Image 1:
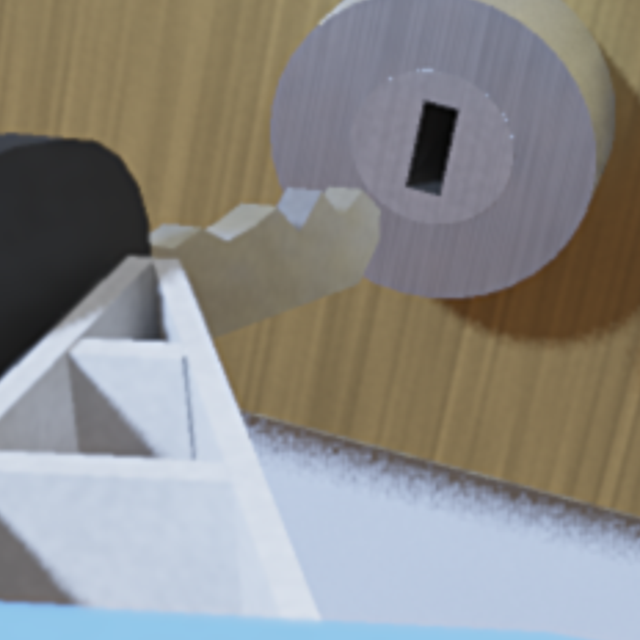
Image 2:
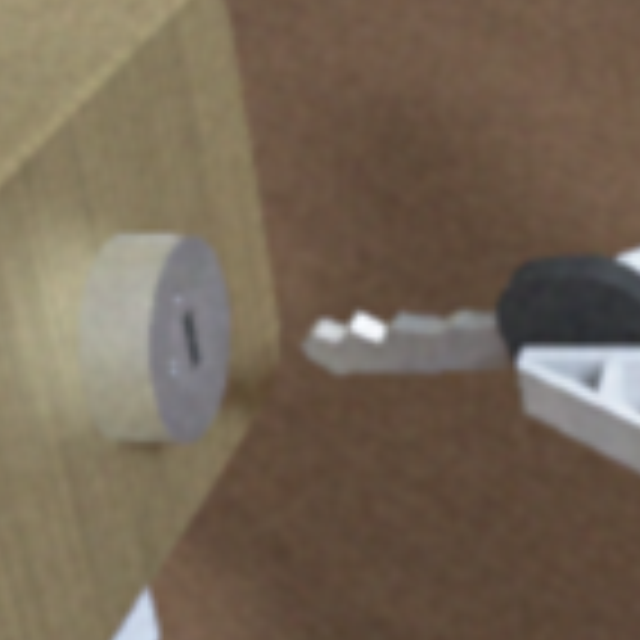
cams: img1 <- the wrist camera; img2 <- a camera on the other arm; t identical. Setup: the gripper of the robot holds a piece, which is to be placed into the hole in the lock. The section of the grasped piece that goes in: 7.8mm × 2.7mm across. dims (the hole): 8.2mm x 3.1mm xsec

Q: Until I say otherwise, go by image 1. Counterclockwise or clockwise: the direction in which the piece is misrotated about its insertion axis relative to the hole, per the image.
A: counterclockwise

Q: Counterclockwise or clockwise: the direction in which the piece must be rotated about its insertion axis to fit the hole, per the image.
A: clockwise

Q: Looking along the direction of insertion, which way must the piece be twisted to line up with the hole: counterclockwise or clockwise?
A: clockwise

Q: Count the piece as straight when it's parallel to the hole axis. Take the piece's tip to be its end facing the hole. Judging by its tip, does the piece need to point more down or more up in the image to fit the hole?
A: up

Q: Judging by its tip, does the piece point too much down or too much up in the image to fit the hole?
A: down

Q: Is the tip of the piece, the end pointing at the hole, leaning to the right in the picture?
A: Yes

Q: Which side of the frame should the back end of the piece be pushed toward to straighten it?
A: Right

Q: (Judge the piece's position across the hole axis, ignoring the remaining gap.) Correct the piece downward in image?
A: Yes

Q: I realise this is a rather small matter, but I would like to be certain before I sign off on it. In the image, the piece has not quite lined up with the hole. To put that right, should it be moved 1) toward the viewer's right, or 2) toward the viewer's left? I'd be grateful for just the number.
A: 1

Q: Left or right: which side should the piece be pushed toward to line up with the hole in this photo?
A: right
